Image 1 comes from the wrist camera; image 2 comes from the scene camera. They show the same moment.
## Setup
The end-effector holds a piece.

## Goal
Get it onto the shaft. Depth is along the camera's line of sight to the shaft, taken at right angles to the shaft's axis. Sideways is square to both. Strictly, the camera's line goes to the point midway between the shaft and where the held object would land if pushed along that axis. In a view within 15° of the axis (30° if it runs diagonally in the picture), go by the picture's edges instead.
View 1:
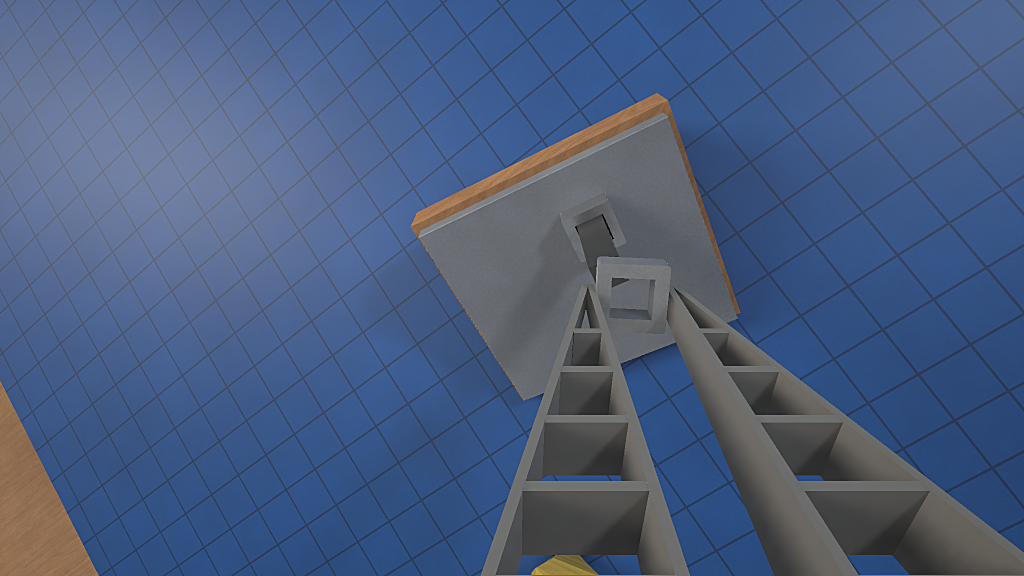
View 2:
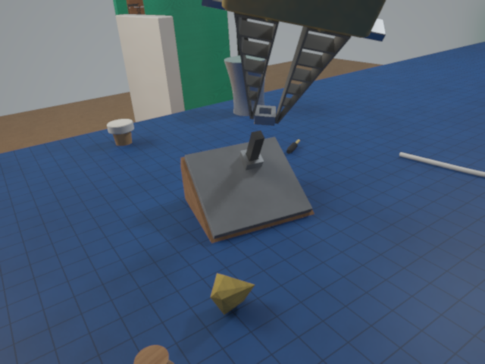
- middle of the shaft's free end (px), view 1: [608, 274]
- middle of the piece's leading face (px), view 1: [628, 289]
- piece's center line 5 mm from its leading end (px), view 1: [630, 294]
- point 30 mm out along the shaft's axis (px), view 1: [628, 330]
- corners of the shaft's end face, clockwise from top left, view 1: [588, 268], [617, 255], [629, 280], [600, 292]
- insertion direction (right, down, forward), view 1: [0.00, -0.49, 0.87]
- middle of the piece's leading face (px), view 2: [264, 119]
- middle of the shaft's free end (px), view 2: [258, 135]
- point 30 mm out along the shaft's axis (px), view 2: [264, 111]
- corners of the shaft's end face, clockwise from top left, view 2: [251, 132], [260, 130], [264, 138], [255, 140]
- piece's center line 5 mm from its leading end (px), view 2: [265, 114]
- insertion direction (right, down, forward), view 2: [-0.15, 0.55, 0.82]
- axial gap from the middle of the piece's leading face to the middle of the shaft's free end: 16.6 mm
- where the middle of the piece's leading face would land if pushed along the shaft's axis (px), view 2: [260, 132]
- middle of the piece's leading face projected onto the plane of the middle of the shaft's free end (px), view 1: [617, 262]

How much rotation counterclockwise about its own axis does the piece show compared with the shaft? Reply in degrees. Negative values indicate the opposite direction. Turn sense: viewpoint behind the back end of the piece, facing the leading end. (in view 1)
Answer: -26.8

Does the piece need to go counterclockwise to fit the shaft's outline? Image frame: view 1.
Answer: Yes

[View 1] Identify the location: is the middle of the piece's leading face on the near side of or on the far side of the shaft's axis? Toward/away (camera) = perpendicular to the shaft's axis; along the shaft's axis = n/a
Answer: near side

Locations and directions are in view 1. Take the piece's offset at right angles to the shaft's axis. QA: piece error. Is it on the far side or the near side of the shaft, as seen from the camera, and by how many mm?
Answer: Near side, 2.8 mm

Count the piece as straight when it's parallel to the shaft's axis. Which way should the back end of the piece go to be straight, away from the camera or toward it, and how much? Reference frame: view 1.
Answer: Away from the camera, 16.2 degrees.

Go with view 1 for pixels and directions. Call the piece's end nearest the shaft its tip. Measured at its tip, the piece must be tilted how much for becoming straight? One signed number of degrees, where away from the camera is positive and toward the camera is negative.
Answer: -16.2°

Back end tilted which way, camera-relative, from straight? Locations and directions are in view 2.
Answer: Away from the camera.
